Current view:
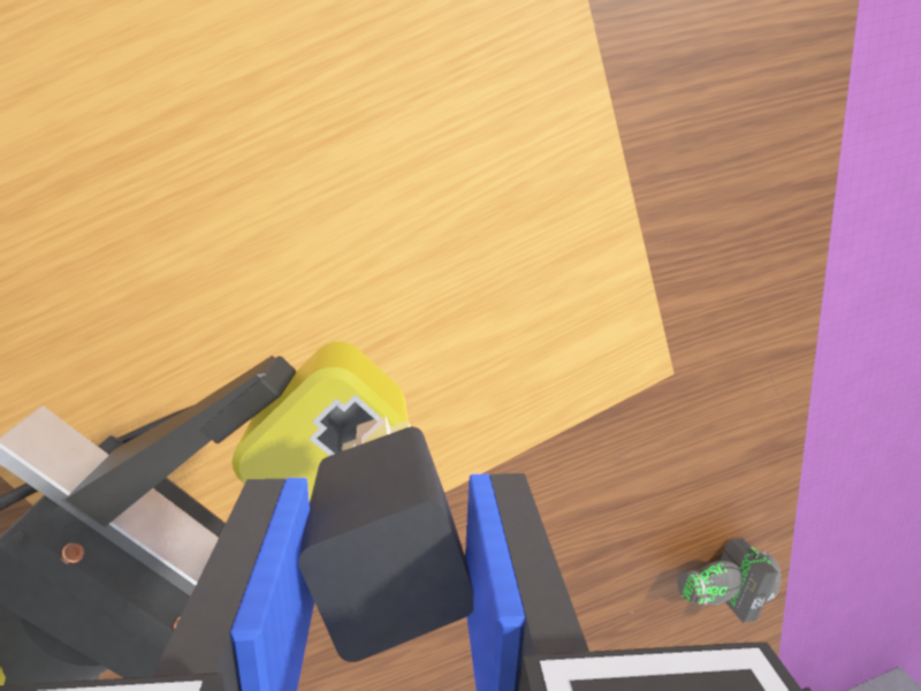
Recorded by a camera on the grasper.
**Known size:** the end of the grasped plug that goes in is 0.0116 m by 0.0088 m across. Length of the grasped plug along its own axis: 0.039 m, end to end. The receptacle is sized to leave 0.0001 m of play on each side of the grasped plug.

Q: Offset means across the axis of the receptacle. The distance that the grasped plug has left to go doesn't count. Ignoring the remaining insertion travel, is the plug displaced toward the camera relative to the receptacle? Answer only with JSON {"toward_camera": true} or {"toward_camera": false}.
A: {"toward_camera": true}
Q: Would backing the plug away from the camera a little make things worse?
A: No
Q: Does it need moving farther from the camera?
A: Yes.
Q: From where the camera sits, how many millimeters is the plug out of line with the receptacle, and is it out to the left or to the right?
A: 6.8 mm, to the right
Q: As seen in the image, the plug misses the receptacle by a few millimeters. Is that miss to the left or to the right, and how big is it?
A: To the right, 6.8 mm
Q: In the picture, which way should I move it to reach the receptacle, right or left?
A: left
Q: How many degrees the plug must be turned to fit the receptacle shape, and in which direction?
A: 26° counterclockwise
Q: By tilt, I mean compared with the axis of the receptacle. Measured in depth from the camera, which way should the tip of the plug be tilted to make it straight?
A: Toward the camera
